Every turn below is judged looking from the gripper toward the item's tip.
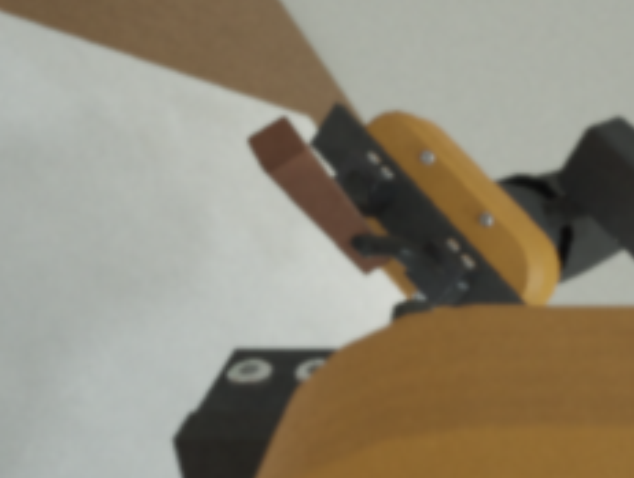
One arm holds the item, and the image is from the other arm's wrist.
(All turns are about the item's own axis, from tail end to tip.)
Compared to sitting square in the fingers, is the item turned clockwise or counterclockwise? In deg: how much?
counterclockwise, 9 degrees
